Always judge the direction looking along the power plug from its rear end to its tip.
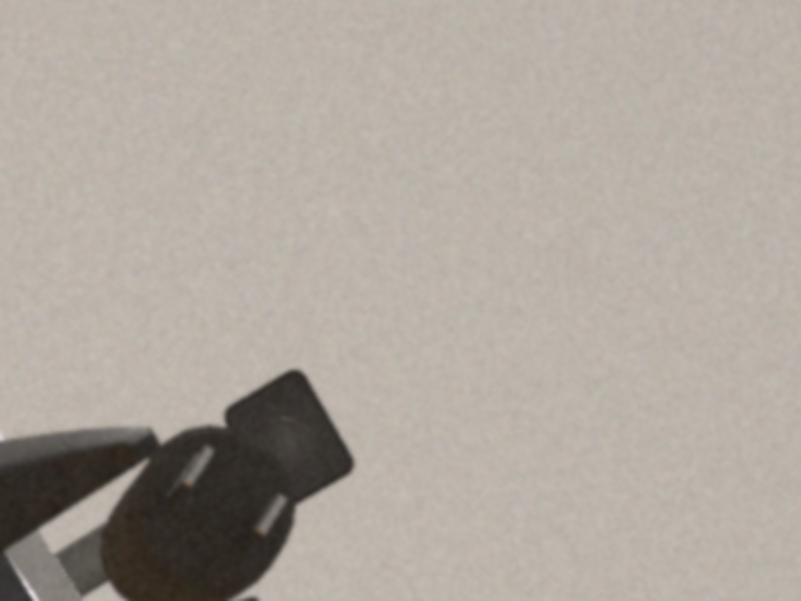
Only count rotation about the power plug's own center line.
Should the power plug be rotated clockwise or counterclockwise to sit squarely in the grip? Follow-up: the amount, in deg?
counterclockwise, 24 degrees
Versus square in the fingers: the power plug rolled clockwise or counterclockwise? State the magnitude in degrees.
clockwise, 24 degrees
